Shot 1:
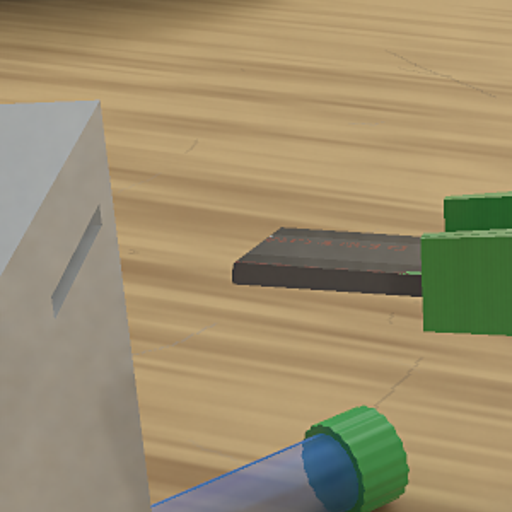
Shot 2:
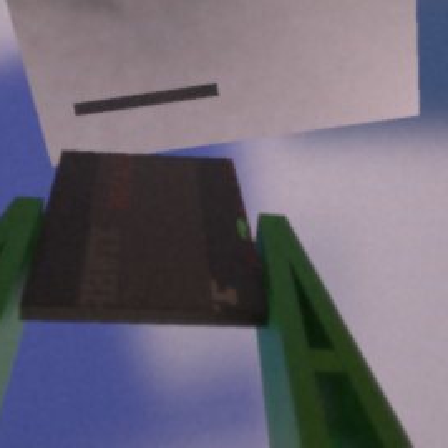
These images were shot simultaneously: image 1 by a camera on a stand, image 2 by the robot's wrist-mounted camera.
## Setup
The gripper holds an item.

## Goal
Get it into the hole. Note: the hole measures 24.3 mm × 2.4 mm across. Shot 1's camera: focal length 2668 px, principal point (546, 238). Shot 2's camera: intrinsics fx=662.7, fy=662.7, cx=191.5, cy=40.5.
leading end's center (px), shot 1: (256, 254)
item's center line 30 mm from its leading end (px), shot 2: (146, 302)
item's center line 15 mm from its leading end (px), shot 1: (407, 264)
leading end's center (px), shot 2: (147, 160)

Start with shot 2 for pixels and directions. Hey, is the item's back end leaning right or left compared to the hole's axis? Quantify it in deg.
right, 2.2°

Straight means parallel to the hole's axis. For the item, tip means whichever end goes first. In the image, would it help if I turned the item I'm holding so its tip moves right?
Yes
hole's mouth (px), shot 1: (77, 259)
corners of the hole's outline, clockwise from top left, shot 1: (99, 203), (102, 224), (54, 320), (51, 296)
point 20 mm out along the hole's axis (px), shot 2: (138, 167)
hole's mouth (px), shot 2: (145, 99)

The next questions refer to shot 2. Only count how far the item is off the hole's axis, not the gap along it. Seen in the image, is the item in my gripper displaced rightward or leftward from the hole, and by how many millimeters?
Rightward, 1.2 mm

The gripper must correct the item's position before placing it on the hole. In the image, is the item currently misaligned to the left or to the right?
To the right

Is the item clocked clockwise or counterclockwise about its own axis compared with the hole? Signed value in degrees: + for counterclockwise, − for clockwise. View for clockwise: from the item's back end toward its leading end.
-14.0

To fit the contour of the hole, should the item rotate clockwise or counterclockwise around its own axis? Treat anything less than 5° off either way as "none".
counterclockwise
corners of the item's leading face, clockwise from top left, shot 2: (62, 149), (232, 157), (230, 170), (61, 162)
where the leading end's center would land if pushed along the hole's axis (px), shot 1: (75, 261)
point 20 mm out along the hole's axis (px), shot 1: (277, 251)

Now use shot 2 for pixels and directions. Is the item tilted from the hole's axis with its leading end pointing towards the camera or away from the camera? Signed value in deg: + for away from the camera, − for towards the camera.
5.9
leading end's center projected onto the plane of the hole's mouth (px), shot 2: (153, 100)

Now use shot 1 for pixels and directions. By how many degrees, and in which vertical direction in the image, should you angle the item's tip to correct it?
6.1° down

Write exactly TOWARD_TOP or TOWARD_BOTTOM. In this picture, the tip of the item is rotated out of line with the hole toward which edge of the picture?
TOWARD_TOP
